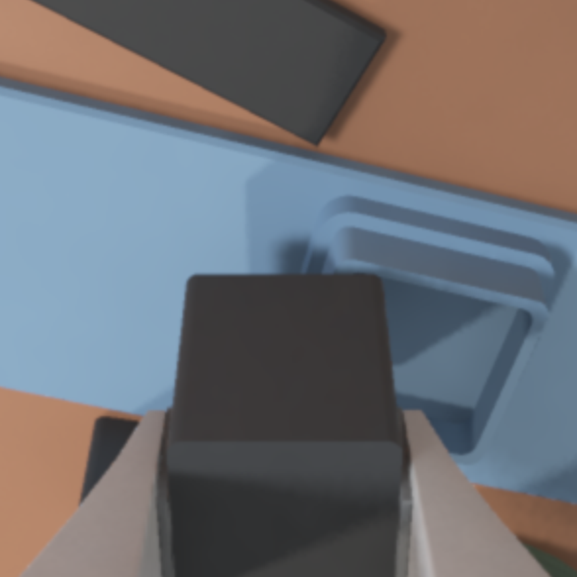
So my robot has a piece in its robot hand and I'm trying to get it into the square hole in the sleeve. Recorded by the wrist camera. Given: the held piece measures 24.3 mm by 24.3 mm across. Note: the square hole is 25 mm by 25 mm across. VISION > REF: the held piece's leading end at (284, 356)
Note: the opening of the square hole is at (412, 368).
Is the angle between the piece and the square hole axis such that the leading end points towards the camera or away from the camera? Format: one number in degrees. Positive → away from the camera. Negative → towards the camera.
2

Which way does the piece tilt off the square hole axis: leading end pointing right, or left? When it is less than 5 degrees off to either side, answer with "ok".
ok

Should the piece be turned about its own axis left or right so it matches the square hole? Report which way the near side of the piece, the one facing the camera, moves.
Right

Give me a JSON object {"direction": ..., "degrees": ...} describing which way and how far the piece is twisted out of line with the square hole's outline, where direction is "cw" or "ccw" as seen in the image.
{"direction": "ccw", "degrees": 15}

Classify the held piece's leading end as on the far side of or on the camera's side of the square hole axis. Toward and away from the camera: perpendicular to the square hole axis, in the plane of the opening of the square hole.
Camera's side

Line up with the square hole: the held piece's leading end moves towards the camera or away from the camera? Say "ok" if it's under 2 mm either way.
Away

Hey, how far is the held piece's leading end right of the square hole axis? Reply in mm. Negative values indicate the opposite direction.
-16
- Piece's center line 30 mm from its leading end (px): (284, 509)
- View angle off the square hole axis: 37 degrees
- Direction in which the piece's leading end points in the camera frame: [0.00, -0.60, 0.80]
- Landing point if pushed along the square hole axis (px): (284, 343)
